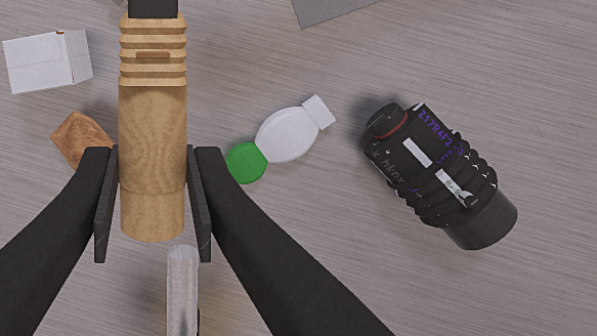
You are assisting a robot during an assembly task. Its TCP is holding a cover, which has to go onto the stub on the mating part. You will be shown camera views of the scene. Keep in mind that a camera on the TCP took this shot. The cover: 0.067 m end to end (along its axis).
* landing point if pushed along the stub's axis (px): (152, 250)
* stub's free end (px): (182, 251)
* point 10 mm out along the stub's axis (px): (183, 211)
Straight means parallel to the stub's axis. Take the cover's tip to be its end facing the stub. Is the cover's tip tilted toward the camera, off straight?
No.
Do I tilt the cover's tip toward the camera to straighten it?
Yes.
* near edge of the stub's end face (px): (183, 260)
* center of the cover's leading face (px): (152, 226)
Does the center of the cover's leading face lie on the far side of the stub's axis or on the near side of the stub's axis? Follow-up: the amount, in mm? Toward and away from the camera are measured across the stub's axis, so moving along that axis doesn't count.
far side, 0.3 mm
